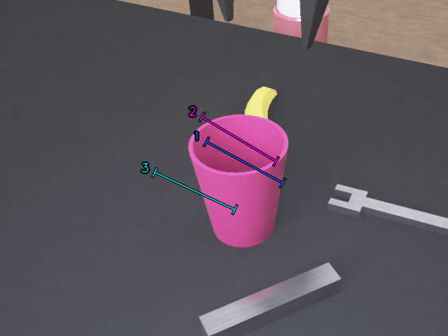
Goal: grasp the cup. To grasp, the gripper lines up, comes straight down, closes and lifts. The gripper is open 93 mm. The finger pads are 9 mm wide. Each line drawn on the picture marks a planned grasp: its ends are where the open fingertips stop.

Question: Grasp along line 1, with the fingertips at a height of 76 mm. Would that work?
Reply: Yes.
